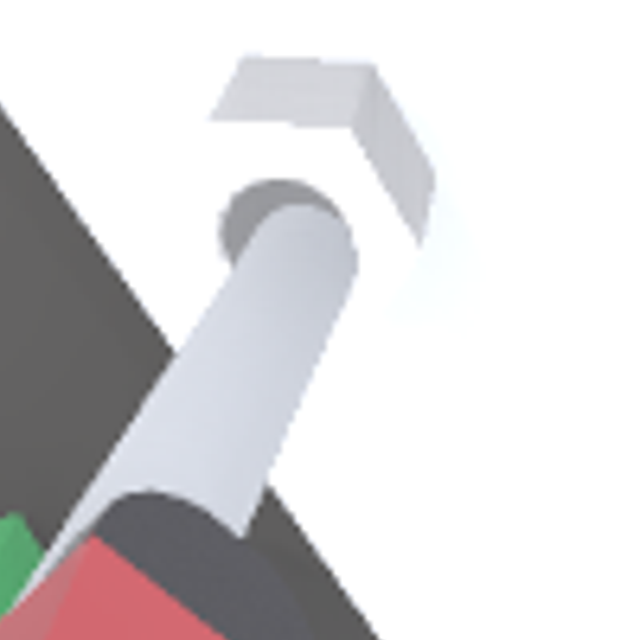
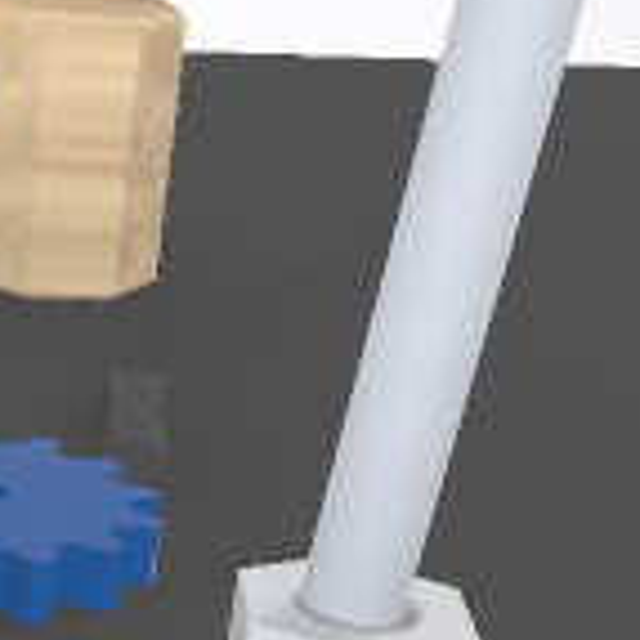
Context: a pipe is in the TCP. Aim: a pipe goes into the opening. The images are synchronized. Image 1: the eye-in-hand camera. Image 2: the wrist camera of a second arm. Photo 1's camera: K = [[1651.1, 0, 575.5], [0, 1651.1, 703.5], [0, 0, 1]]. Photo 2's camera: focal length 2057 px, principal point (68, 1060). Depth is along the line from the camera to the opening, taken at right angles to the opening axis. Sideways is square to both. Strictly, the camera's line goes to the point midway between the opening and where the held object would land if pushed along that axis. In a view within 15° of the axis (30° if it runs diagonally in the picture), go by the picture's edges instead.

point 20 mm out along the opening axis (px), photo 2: (418, 287)
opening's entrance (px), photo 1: (284, 244)
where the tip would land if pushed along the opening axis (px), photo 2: (349, 612)
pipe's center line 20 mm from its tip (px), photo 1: (242, 375)
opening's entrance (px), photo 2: (357, 604)
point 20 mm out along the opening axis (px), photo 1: (228, 389)
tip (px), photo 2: (350, 605)
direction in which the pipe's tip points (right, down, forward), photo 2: [-0.19, 0.81, 0.55]
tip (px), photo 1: (305, 258)
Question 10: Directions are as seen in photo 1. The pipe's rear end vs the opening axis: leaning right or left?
left
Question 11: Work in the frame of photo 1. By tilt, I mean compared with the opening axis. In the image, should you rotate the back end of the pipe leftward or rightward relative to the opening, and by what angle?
Rightward, 3.0°
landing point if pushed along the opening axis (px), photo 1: (306, 255)
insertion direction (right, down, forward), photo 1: [0.01, -0.61, 0.79]
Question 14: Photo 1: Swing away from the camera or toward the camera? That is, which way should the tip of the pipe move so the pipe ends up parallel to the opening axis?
toward
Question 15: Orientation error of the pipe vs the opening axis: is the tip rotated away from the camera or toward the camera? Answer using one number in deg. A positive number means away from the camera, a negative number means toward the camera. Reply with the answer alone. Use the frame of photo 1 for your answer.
4.2
